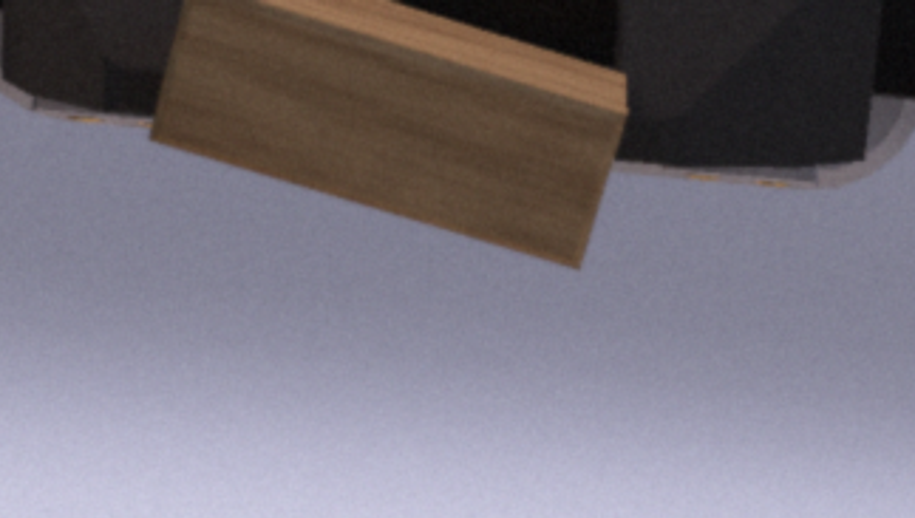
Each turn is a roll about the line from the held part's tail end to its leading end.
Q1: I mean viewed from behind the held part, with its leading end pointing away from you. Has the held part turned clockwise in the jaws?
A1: no
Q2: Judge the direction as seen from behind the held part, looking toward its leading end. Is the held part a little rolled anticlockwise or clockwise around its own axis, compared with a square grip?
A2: anticlockwise
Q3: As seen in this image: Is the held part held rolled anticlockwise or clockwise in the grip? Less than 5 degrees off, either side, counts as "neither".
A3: clockwise
